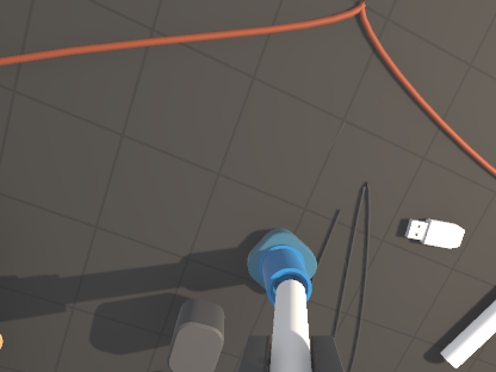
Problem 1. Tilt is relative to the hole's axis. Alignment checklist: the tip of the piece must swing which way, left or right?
left
